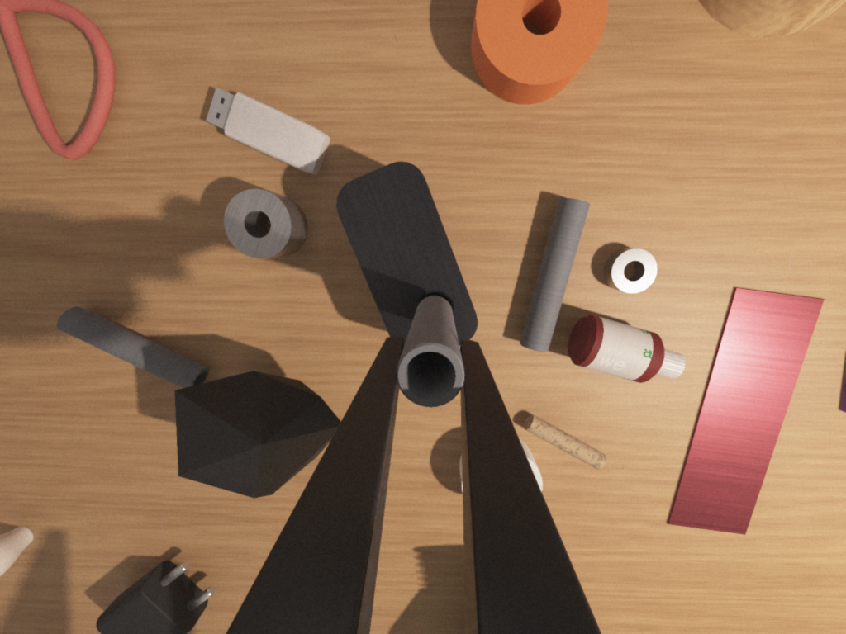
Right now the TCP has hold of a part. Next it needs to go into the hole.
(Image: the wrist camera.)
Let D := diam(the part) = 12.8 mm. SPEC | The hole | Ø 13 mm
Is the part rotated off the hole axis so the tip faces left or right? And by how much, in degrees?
0.3° right
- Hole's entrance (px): (434, 309)
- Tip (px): (434, 313)
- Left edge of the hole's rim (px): (417, 309)
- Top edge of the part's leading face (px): (434, 295)
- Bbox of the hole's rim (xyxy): [417, 292, 451, 326]
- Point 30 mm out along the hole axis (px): (433, 325)
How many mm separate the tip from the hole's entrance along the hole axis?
Unclear when looking along the axis: roughly 6 to 22 mm. A look from the side would settle it.
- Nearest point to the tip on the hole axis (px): (434, 313)
